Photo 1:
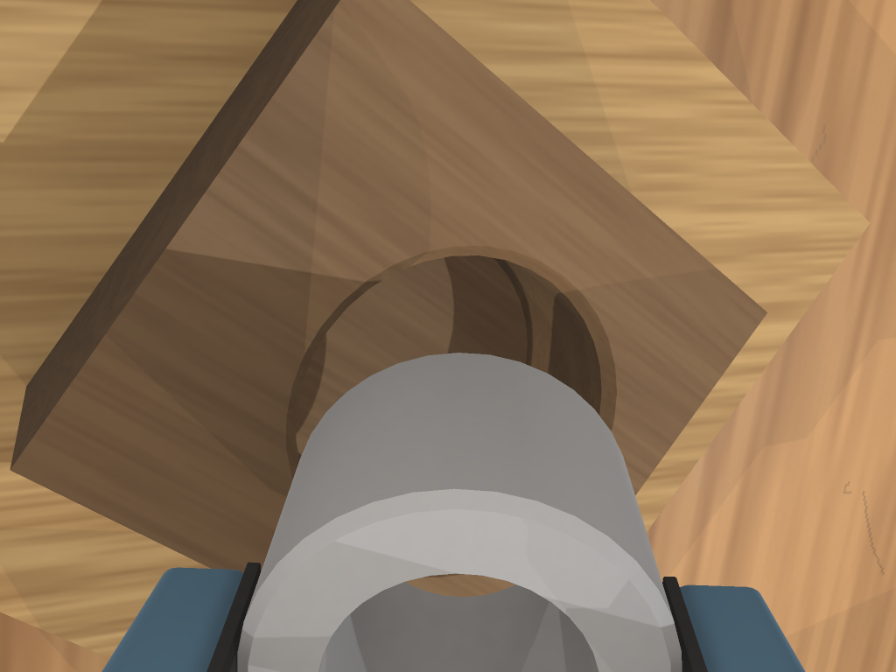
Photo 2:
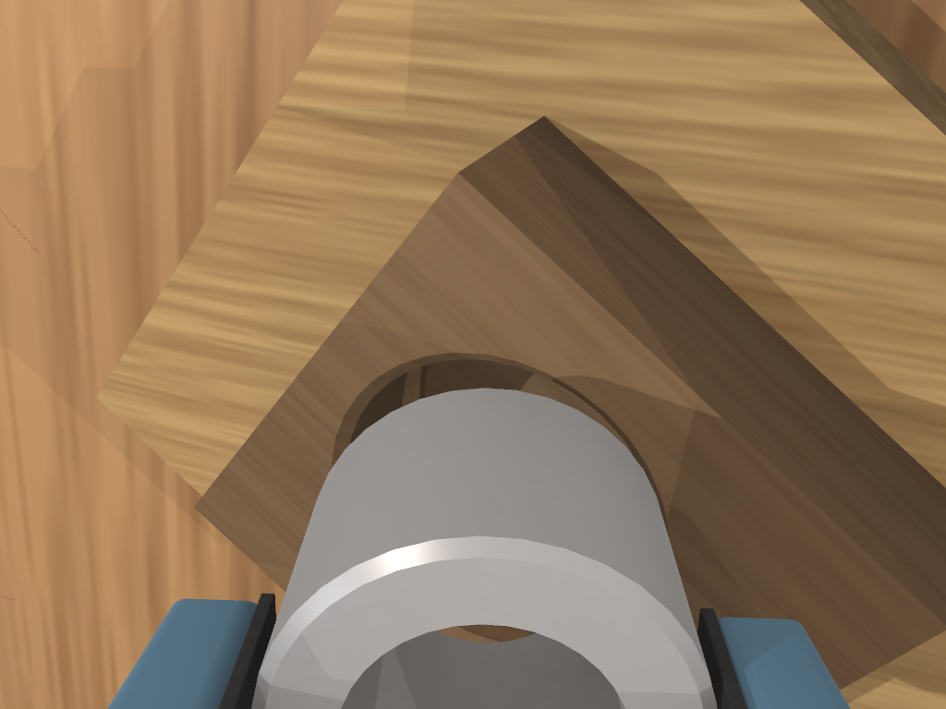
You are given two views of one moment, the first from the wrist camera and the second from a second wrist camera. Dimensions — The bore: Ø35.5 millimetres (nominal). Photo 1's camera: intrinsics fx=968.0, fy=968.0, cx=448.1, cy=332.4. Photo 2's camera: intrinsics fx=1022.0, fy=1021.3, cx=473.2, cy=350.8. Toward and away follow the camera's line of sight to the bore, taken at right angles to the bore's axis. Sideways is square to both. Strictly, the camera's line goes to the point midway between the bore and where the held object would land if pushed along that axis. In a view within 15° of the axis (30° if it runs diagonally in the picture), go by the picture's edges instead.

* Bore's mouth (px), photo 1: [460, 418]
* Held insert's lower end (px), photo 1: [461, 508]
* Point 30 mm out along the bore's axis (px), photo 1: [589, 547]
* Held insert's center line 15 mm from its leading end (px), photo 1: [460, 603]
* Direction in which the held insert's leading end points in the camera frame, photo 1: [0.02, -0.36, 0.93]
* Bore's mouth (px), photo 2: [490, 517]
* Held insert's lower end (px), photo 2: [487, 550]
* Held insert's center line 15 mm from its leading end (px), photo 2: [485, 652]
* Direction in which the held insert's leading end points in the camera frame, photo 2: [0.02, -0.36, 0.93]
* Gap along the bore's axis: 1.1 cm
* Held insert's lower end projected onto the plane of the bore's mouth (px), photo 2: [527, 487]
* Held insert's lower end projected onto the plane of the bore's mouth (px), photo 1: [425, 463]
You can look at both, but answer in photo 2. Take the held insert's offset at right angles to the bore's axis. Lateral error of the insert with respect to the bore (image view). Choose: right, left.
Right
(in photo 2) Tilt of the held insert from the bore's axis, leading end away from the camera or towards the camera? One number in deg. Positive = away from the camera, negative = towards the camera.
14
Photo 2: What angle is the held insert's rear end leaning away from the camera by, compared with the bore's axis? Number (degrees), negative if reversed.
-14
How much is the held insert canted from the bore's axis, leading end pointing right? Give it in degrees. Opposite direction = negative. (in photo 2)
-16
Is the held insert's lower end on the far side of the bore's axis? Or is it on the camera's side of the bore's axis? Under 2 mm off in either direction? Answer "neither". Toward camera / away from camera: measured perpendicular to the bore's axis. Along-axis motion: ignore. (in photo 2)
Camera's side
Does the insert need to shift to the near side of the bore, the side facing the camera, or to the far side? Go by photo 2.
far
